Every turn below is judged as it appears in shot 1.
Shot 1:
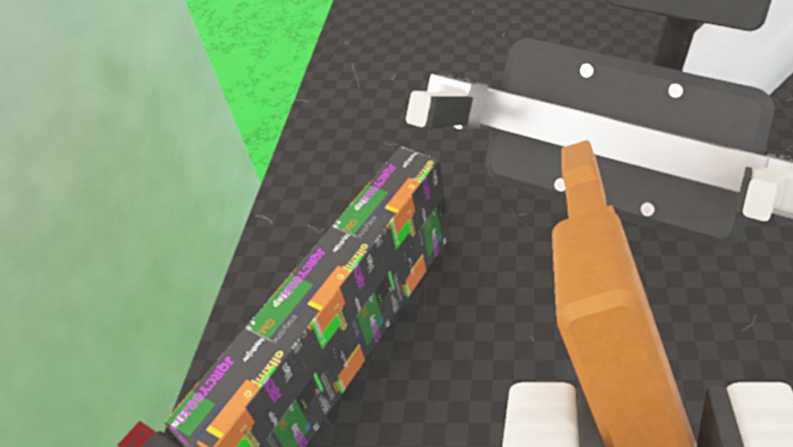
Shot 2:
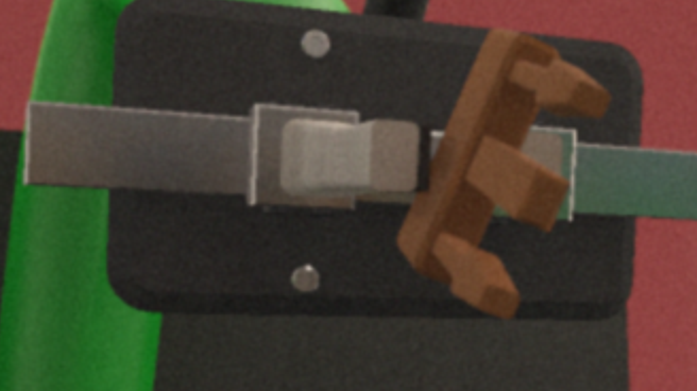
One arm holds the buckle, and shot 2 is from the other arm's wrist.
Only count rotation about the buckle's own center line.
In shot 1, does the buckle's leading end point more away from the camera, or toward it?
Away
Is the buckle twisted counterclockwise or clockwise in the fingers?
Counterclockwise
